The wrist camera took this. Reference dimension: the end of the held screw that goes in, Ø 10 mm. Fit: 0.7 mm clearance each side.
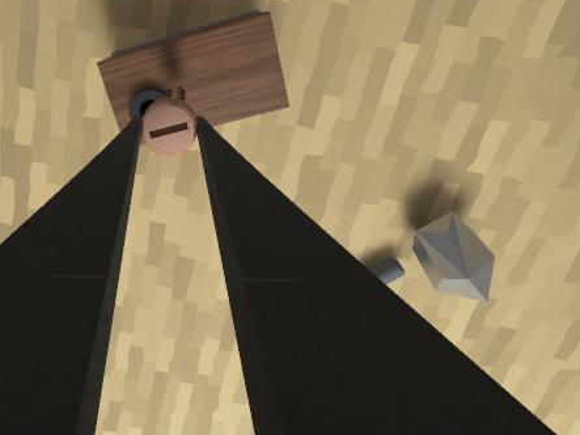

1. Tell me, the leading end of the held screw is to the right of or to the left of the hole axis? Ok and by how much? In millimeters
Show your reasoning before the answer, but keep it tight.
Leading end at (176, 96), hole at (150, 111)
Gap along the axis ≈ 5.4 mm
Pushed straight in, it lands at (176, 94)
Its miss has a component of 26.3 px to the right
Scale that way ≈ 2.06 px/mm
Offset = 26.3 / 2.06 = 12.8 mm
=> 12.8 mm right
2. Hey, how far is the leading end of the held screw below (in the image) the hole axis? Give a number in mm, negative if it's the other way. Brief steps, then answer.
Leading end at (176, 96), hole at (150, 111)
Gap along the axis ≈ 5.4 mm
Pushed straight in, it lands at (176, 94)
Its miss has a component of 17.6 px toward the top of the picture
Scale that way ≈ 2.02 px/mm
Offset = 17.6 / 2.02 = 8.7 mm
=> -8.7
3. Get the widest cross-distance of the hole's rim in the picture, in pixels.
23
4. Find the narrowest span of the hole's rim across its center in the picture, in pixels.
22
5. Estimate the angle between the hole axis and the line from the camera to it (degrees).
16
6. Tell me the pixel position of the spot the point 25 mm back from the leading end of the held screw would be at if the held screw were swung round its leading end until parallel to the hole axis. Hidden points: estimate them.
(173, 109)
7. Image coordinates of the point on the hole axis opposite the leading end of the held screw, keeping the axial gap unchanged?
(149, 114)
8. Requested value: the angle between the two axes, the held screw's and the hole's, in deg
0
